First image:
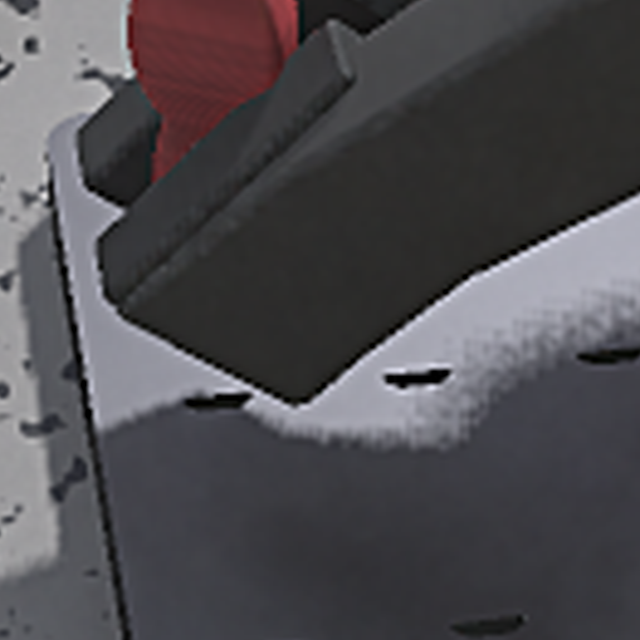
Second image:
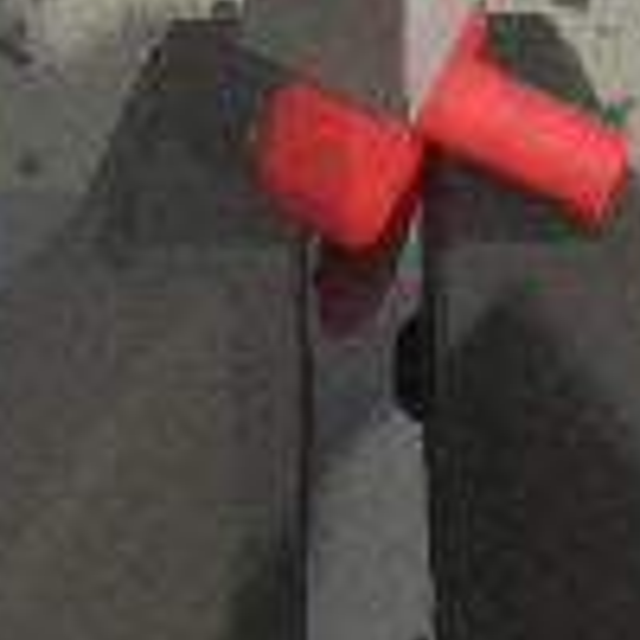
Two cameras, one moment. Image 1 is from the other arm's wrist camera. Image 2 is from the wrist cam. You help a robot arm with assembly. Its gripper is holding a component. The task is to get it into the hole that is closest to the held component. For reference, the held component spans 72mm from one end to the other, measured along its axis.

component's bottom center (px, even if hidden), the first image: (209, 348)
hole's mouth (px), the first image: (218, 402)
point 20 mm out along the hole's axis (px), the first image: (220, 259)
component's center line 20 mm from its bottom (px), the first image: (210, 196)
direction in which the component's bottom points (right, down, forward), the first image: [-0.02, 0.66, 0.75]
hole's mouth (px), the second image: (407, 367)
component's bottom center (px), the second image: (370, 304)
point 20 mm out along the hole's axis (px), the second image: (411, 284)
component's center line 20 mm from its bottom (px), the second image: (369, 207)
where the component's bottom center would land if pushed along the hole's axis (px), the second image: (370, 347)
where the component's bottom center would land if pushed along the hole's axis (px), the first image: (208, 421)
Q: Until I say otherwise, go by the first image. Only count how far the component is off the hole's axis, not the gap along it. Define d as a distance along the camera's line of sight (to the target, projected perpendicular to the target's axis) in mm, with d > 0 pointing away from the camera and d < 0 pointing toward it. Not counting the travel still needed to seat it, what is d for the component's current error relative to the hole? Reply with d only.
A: -2.6
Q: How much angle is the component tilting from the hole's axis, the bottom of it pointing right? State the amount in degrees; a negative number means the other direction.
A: 0.0
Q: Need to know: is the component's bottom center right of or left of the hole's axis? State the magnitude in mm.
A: left, 0.9 mm
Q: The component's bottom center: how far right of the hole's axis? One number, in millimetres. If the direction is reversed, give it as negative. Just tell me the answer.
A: -0.9
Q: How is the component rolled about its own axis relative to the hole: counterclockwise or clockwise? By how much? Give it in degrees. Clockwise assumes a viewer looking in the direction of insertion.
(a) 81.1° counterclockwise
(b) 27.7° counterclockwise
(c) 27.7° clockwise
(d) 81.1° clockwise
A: c
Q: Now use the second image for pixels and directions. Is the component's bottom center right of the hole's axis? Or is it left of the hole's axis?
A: left
